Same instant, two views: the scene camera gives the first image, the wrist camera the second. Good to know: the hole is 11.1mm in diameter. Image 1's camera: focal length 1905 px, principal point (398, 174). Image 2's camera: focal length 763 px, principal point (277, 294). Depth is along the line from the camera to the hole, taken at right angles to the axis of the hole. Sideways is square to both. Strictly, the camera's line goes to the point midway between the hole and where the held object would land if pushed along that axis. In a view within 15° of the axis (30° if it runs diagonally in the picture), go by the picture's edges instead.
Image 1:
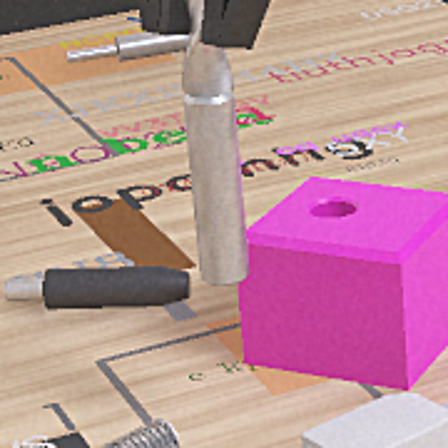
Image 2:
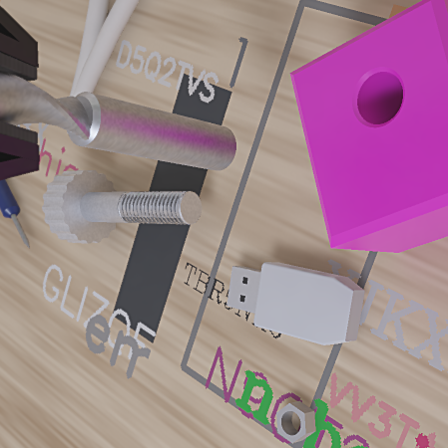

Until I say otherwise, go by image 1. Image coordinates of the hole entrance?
(333, 207)
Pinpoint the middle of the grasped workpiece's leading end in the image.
(225, 278)
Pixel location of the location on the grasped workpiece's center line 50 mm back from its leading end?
(205, 60)
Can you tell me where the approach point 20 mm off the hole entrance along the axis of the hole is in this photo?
(327, 128)
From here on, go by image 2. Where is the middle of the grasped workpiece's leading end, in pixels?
(222, 149)
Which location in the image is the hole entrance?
(377, 97)
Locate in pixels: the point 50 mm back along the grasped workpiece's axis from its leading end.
(50, 111)
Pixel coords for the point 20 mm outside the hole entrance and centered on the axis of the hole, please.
(325, 76)
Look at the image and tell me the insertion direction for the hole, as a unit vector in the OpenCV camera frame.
[0.60, -0.01, 0.80]
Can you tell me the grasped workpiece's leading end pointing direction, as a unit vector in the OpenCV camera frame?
[0.60, -0.01, 0.80]
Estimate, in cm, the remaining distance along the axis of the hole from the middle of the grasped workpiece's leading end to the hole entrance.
0.01 cm
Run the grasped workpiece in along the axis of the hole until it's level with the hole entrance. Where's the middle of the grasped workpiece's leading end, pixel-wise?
(222, 149)
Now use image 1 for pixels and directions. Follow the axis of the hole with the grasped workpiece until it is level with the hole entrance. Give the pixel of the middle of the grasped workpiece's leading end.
(225, 278)
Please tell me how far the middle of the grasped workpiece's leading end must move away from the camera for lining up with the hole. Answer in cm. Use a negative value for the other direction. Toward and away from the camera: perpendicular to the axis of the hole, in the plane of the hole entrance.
3.52
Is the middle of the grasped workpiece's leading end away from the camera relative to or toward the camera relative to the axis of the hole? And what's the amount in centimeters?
Toward, 3.52 cm
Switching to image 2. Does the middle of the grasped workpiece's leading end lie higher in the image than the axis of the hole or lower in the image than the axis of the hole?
Lower
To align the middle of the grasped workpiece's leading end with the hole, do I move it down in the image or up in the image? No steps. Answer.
Up
